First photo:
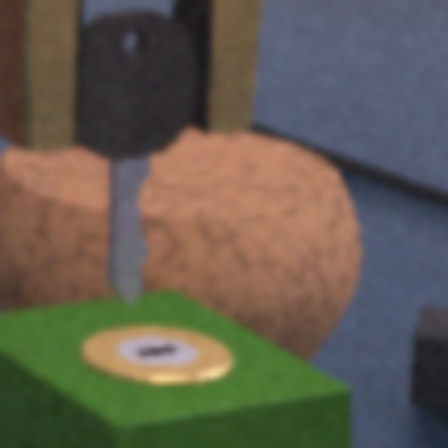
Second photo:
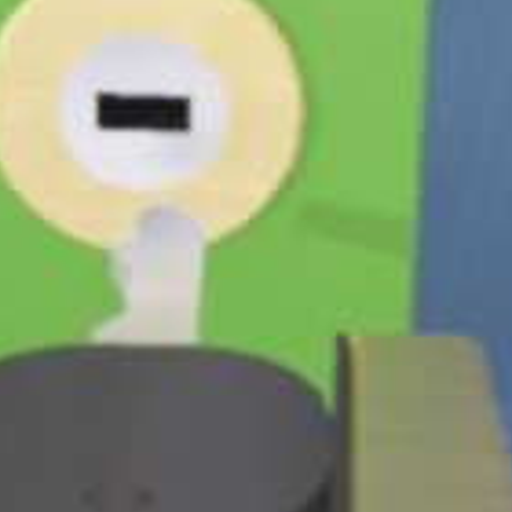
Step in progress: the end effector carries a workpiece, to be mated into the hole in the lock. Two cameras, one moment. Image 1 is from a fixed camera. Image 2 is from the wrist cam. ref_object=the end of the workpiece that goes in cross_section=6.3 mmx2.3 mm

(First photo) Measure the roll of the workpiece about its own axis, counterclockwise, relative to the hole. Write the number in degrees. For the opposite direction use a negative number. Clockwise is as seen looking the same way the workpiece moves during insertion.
0

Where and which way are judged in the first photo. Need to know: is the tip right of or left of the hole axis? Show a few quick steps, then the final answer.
Tip at [128, 300], hole at [157, 351]
Gap along the axis ≈ 6.6 mm
Pushed straight in, it lands at [127, 341]
Its miss has a component of 29.9 px left
Scale that way ≈ 6.43 px/mm
Offset = 29.9 / 6.43 = 4.7 mm
Answer: Left

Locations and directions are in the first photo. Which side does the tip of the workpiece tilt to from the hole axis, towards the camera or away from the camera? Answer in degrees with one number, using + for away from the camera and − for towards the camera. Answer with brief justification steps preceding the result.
If it were straight, the workpiece would be seen about 72° from end-on
It's seen about 71° from end-on
Its rear end leans 72 - 71 = 1° towards the camera, so its tip points away from the camera
Answer: 1

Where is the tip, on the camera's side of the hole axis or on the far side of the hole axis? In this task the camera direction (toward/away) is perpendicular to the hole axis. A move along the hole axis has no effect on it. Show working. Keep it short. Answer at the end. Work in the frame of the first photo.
The first photo: tip at [128, 300], hole at [157, 351]
The second photo: tip at [161, 219], hole at [143, 112]
Let g be the gap along the axis, d the offset away from the first photo's camera, and s the offset to the right in the first photo
s ≈ -4.6 mm
In the first photo it looks 7.5 mm out along the axis: 0.95 g + 0.33 d = 7.5
In the second photo it looks 7.2 mm out along the axis: 0.36 g + 0.88 d - 0.32 s = 7.2
Solving: g = 6.6 mm, d = 3.8 mm
Answer: Far side

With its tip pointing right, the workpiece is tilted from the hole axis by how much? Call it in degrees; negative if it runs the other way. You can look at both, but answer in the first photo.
1
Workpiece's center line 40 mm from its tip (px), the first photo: [130, 50]
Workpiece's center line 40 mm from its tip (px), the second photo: [122, 509]
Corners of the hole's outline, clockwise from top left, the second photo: [95, 91], [192, 94], [191, 133], [95, 130]
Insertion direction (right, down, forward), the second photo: [-0.07, -0.36, 0.93]
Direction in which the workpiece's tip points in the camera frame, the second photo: [-0.10, -0.36, 0.93]
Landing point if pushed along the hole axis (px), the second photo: [168, 184]

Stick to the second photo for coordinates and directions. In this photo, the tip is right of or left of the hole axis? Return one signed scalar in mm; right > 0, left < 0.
2.9
